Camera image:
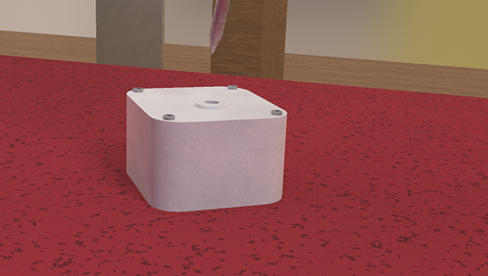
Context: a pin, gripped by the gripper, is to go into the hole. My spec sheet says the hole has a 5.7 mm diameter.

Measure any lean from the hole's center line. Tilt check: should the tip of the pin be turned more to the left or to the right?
right

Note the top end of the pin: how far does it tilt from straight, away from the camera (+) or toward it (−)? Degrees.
-8°
